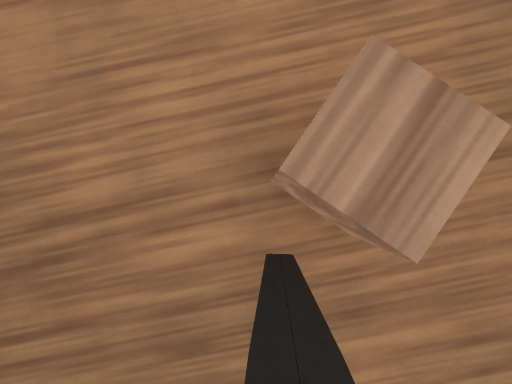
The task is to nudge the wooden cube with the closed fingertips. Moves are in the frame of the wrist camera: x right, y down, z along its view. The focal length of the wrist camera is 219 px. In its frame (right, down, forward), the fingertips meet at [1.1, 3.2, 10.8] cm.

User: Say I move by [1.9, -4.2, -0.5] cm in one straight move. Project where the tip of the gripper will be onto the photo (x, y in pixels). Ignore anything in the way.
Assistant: [320, 171]

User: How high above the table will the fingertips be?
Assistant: 2.0 cm

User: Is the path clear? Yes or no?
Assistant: No
